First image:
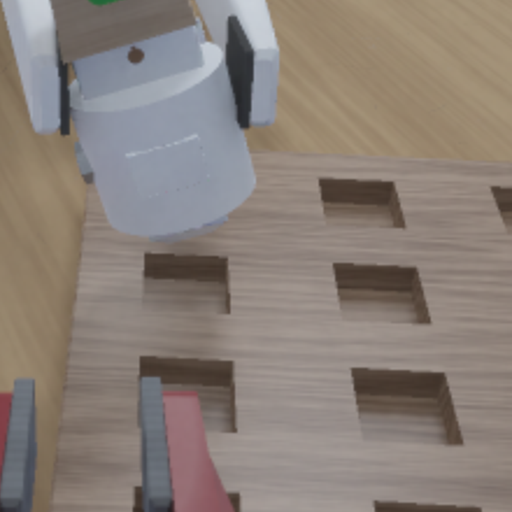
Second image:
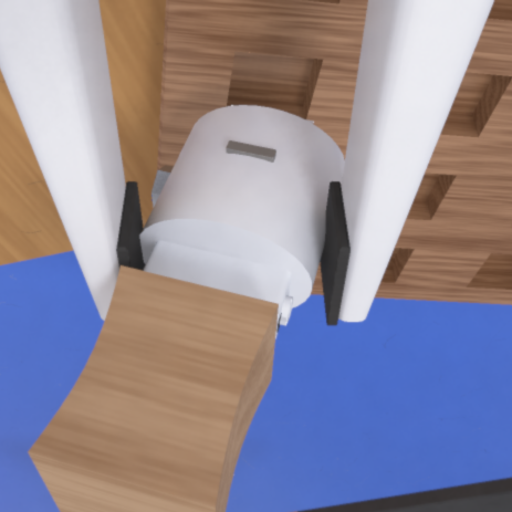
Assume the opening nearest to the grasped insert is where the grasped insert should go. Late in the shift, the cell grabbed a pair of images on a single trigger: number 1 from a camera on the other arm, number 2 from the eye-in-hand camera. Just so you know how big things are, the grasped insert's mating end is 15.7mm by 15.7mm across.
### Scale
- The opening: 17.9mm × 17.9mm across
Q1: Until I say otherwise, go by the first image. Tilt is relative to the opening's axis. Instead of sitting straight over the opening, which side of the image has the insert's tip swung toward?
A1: Right
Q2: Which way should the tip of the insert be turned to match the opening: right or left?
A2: Left
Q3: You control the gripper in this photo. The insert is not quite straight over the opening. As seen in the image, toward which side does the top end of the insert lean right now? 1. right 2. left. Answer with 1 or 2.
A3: 2
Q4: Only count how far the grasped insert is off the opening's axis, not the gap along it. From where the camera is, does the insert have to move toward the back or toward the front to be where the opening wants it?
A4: front
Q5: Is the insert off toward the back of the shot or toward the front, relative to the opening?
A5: Toward the back
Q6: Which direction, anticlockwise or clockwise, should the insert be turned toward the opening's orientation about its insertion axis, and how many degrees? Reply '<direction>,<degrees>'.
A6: clockwise,7
